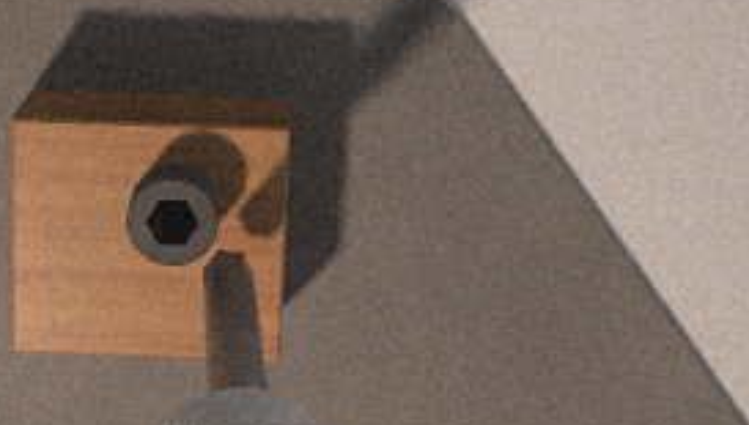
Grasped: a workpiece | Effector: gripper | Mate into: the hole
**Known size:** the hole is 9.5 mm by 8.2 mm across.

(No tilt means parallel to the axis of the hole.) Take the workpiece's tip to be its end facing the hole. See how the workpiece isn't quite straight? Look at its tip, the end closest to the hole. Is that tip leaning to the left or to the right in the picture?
Left
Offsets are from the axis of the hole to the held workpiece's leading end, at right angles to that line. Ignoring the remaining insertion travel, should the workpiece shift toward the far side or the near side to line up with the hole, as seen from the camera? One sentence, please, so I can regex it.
It should shift toward the near side.
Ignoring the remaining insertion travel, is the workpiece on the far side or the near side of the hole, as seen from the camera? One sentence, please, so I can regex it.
It is on the far side.
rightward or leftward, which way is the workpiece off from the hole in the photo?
rightward
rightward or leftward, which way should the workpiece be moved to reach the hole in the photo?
leftward
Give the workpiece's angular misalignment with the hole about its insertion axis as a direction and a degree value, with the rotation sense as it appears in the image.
clockwise 6 deg
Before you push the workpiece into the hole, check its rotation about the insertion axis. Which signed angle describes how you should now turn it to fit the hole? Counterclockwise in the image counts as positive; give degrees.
+6°
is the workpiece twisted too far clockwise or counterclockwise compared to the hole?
clockwise
